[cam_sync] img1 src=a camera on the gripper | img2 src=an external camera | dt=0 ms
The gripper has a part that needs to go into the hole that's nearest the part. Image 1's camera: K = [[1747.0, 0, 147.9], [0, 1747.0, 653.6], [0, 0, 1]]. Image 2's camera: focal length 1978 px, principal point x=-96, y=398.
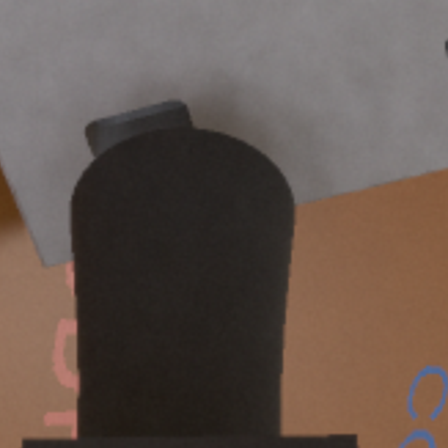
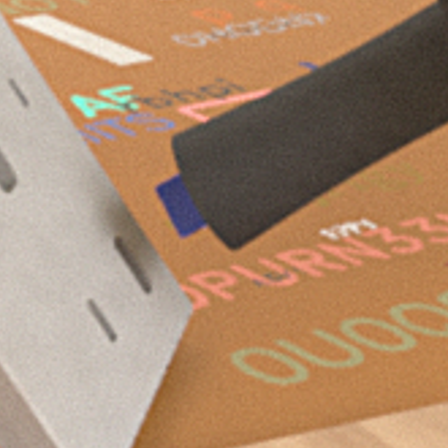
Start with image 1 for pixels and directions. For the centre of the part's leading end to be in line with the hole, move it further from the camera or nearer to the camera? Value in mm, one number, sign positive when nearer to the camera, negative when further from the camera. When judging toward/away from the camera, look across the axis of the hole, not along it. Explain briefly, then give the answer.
Image 1: tip at x=182, y=173, hole at x=139, y=131
Image 2: tip at x=169, y=212, hole at x=132, y=265
Let g be the gap along the axis, d the offset away from image 1's camera, and s the offset to the right in image 1
s ≈ 3.8 mm
In image 1 it looks 3.2 mm out along the axis: 0.52 g + 0.85 d - 0.02 s = 3.2
In image 2 it looks 7.9 mm out along the axis: 0.93 g + 0.35 d + 0.03 s = 7.9
Solving: g = 9.0 mm, d = -1.6 mm
Answer: -1.6
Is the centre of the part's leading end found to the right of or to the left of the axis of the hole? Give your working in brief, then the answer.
Tip at x=182, y=173, hole at x=139, y=131
Gap along the axis ≈ 9.0 mm
Pushed straight in, it lands at x=183, y=115
Its miss has a component of 43.7 px to the right
Scale that way ≈ 11.56 px/mm
Offset = 43.7 / 11.56 = 3.8 mm
Answer: right
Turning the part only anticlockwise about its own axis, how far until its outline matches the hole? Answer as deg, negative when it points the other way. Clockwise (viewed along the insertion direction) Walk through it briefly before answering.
Across its tip, its midline runs from x=136, y=173 to x=229, y=173
Matched to the hole, that would run from x=138, y=184 to x=228, y=162
So it's rolled about 16° clockwise
Answer: 16
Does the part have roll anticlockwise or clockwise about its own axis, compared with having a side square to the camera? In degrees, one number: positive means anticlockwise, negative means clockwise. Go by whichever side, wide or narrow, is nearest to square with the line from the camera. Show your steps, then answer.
Across its tip, its midline runs from x=136, y=173 to x=229, y=173
Square to the camera, that would run from x=136, y=173 to x=229, y=174
So it's rolled about 1° anticlockwise
Answer: 1
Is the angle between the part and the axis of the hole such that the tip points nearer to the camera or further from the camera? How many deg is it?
3° nearer
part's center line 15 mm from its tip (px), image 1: x=181, y=290
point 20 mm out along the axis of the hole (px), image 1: x=134, y=267
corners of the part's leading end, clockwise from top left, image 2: x=154, y=188, x=159, y=186, x=185, y=236, x=180, y=238
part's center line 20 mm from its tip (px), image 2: x=297, y=142
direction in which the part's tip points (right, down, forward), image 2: [-0.80, 0.43, 0.43]
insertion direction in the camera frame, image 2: [-0.77, 0.42, 0.48]
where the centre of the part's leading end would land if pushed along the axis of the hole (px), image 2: x=116, y=242
